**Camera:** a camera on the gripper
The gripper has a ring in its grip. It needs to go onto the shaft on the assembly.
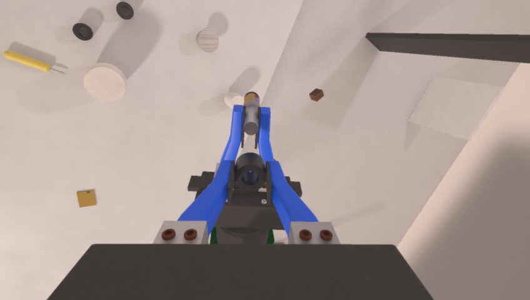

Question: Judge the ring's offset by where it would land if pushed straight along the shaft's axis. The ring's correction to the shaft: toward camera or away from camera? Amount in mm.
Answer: Toward camera, 25.4 mm.
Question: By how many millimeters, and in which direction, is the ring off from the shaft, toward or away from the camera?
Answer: 25.4 mm away from the camera
